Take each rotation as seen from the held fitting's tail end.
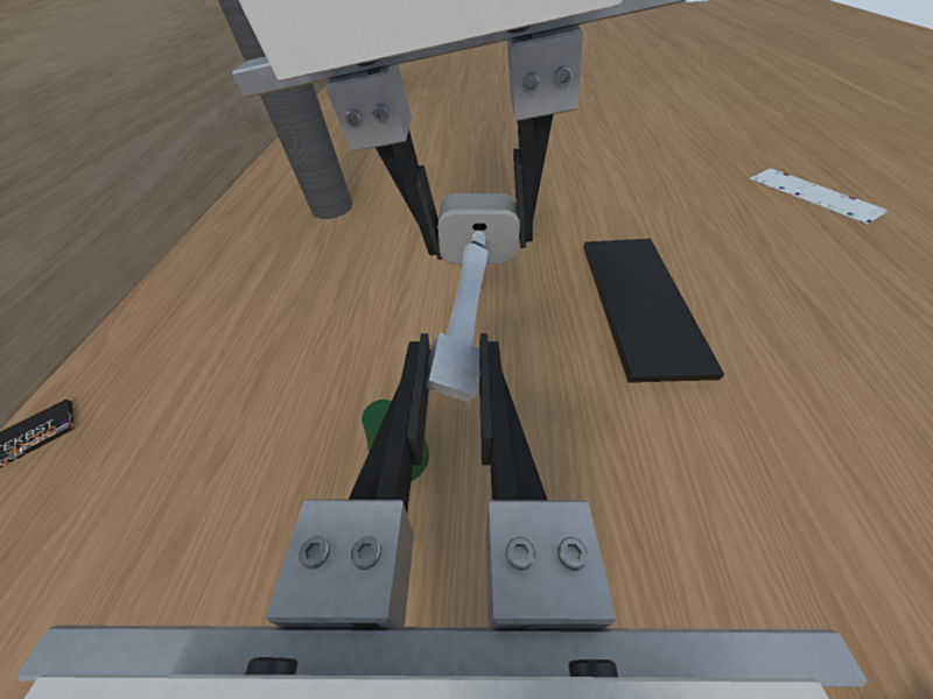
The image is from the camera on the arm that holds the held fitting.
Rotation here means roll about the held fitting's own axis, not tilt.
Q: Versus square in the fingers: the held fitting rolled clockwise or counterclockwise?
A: Clockwise
